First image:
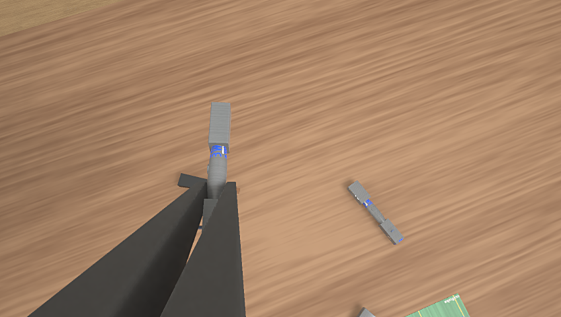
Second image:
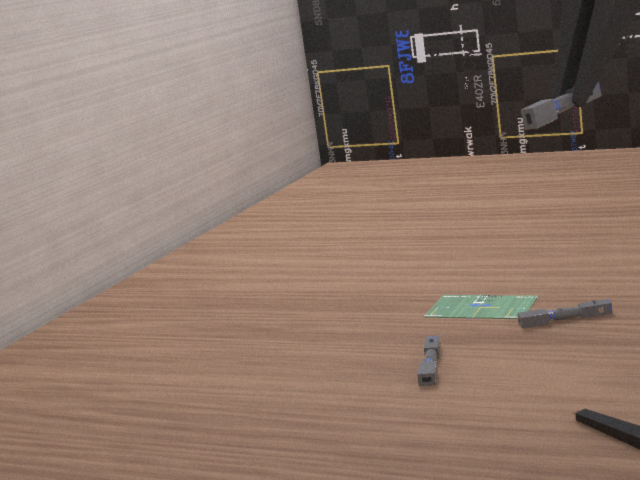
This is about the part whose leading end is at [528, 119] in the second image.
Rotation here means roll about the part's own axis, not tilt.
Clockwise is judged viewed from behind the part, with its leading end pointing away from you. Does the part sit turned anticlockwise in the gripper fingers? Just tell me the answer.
no

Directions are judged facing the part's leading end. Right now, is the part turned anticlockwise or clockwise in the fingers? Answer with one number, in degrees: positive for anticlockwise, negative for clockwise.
6.2

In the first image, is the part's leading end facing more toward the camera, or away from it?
away
